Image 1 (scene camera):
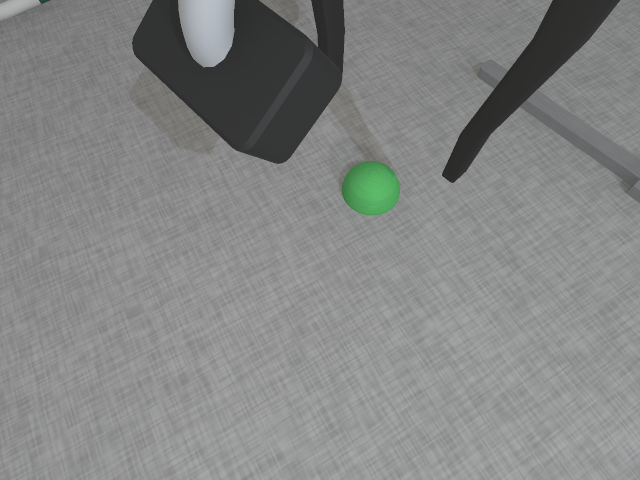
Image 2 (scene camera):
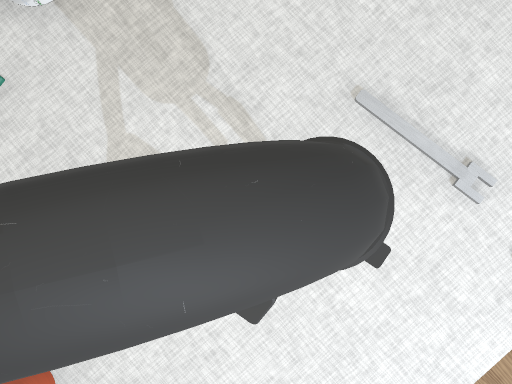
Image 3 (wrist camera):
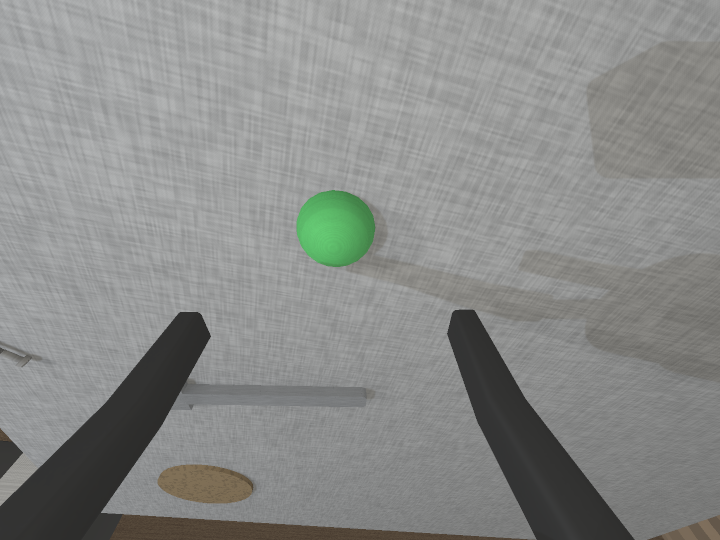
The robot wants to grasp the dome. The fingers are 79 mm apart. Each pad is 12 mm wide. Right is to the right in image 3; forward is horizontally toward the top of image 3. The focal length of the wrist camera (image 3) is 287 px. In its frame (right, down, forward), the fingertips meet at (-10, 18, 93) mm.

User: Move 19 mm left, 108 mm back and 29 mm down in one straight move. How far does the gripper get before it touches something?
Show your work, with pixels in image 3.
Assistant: Path of the gripper's tip: (328, 324) to (313, 412)
Height above the table: 58 mm to 29 mm
Nothing is in the way.
Answer: All the way
